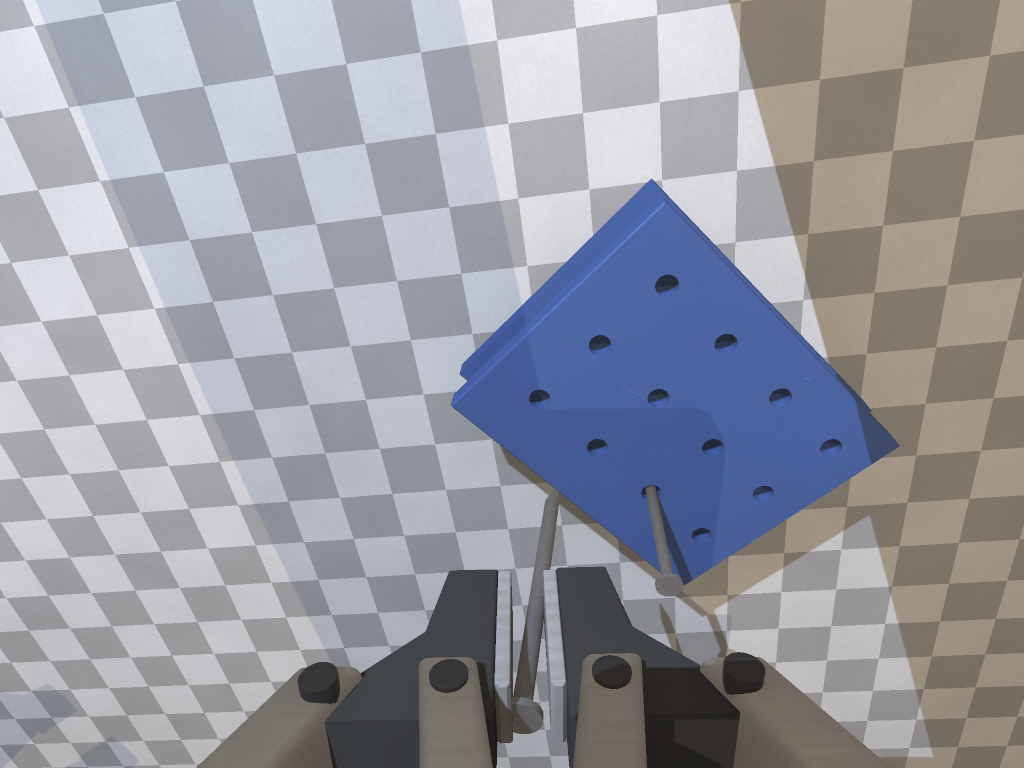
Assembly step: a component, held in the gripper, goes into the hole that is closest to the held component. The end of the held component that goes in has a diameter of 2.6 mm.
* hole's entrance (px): (539,398)
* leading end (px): (554,489)
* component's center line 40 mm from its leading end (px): (527,669)
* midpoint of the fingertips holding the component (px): (527,595)
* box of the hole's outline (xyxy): [529, 389, 550, 407]
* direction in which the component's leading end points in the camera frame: [0.15, -0.46, 0.87]
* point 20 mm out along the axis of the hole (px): (537,447)
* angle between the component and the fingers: 10°
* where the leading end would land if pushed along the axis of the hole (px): (555,398)
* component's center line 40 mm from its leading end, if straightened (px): (551,674)
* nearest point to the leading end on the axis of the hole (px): (534,489)

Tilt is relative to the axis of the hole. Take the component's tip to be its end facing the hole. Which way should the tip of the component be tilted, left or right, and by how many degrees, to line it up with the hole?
Left, 5 degrees

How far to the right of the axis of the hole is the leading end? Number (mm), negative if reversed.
3.6

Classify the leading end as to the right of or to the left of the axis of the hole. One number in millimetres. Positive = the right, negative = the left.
3.6
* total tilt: 5°
